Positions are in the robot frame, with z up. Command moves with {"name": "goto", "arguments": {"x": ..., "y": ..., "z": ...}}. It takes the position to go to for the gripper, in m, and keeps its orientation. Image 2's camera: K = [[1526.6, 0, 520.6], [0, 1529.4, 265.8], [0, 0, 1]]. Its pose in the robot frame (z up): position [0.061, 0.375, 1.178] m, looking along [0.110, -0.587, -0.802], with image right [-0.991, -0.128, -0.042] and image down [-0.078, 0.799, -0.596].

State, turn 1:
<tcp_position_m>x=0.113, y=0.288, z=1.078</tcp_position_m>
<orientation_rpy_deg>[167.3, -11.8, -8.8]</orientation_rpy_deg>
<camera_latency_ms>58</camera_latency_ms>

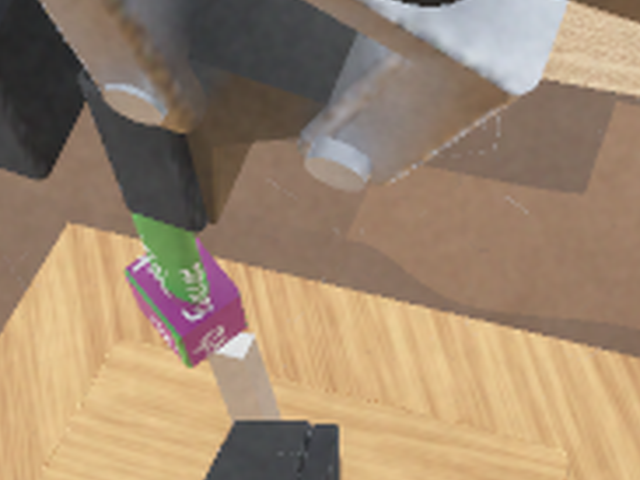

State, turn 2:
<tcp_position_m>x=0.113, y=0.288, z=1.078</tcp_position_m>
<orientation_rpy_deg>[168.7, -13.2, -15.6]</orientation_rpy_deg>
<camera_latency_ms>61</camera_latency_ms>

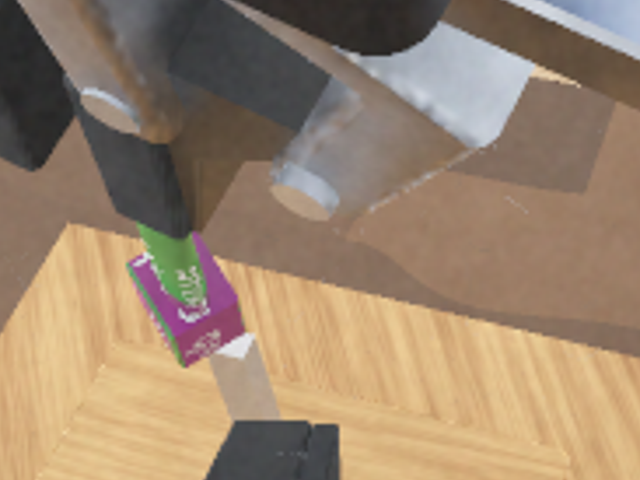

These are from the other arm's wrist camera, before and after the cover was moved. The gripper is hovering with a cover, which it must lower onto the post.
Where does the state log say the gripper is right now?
x=0.113, y=0.288, z=1.078
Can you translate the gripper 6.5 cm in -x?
{"name": "goto", "arguments": {"x": 0.048, "y": 0.288, "z": 1.078}}
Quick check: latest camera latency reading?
61 ms
